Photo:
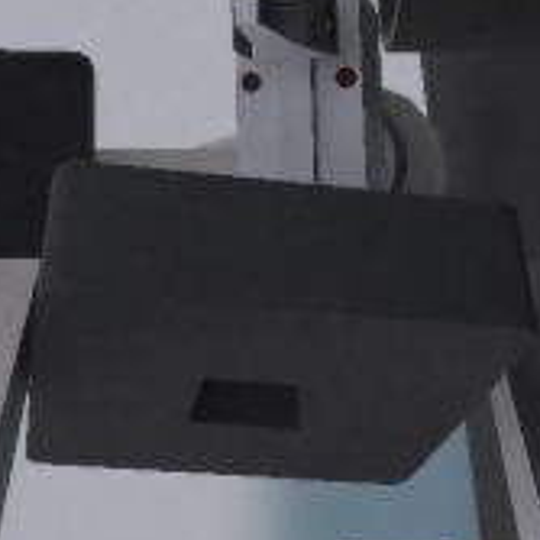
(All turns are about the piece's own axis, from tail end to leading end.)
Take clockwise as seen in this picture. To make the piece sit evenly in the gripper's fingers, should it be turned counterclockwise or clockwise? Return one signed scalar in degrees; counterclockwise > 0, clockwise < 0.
10.6
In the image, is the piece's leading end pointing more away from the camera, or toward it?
Away
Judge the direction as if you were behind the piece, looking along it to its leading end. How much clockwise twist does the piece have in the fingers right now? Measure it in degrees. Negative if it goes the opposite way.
10.6
